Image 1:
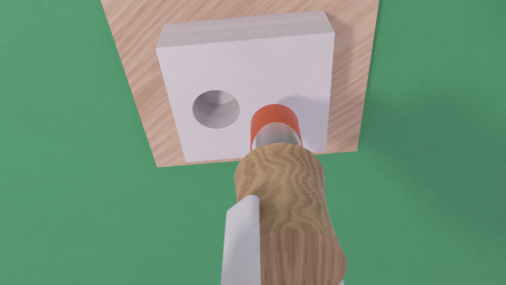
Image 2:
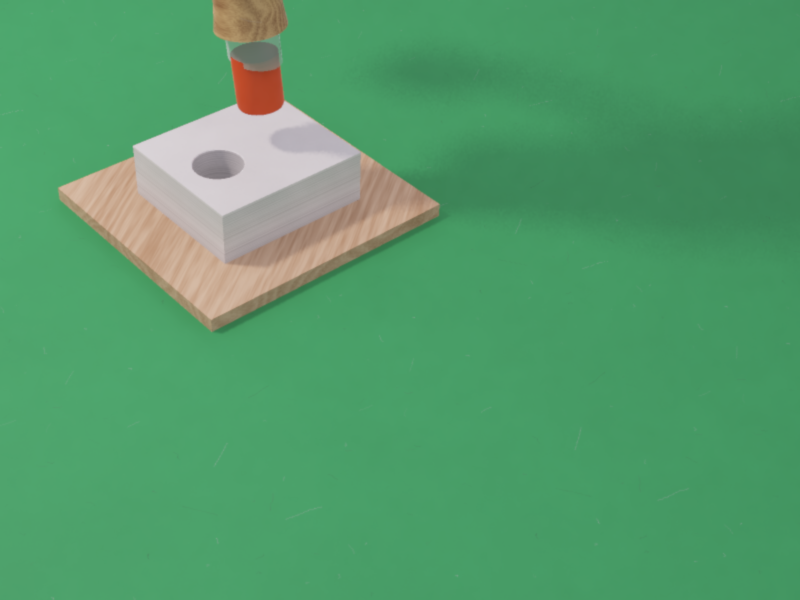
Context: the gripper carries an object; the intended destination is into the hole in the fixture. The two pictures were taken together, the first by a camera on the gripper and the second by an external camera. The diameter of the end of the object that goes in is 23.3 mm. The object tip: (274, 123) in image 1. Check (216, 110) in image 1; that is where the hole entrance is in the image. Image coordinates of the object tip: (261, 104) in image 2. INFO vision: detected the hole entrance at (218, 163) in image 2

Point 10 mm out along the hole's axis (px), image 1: (215, 122)
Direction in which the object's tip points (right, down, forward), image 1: [0.00, -0.57, 0.82]
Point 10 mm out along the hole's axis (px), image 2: (217, 146)
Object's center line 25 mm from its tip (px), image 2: (255, 58)
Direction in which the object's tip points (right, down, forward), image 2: [0.05, 0.80, 0.60]
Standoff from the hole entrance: 20.5 mm
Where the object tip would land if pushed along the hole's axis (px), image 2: (262, 139)
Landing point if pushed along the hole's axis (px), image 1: (270, 100)
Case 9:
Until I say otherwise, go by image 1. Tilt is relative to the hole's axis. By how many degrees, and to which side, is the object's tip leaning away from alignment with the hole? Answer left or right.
2 degrees, right
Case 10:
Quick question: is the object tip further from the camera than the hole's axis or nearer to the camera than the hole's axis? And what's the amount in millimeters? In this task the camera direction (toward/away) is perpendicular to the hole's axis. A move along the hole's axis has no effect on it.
5.5 mm nearer
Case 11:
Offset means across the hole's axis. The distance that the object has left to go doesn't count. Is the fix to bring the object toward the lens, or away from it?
Away from the lens, 5.5 mm.
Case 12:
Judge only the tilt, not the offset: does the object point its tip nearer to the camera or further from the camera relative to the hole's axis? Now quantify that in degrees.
6° further
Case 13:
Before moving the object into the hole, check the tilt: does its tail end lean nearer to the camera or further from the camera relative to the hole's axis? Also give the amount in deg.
6° nearer
